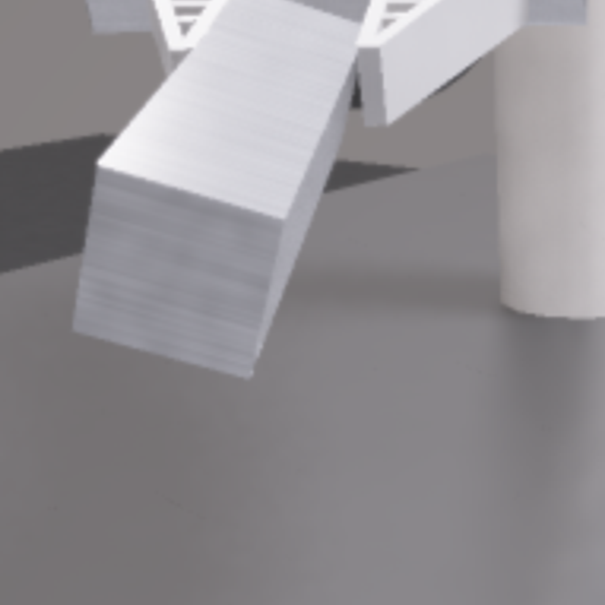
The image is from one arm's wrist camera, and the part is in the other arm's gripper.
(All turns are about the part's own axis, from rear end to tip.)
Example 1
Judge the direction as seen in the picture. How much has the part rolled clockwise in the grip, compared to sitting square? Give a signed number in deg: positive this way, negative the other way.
19.2
